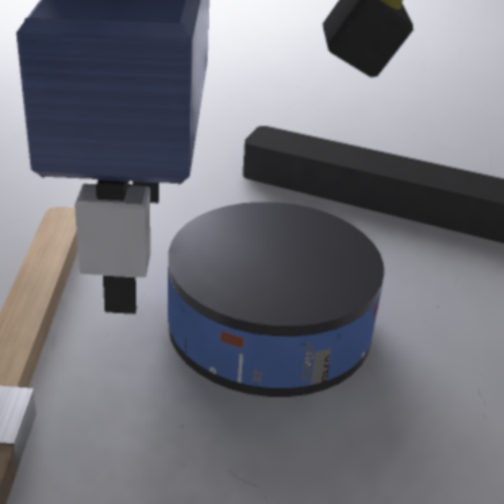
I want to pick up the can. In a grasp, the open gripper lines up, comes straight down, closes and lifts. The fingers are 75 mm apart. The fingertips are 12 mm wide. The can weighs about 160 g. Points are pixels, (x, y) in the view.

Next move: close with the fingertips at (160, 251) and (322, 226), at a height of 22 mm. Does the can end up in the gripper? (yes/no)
no
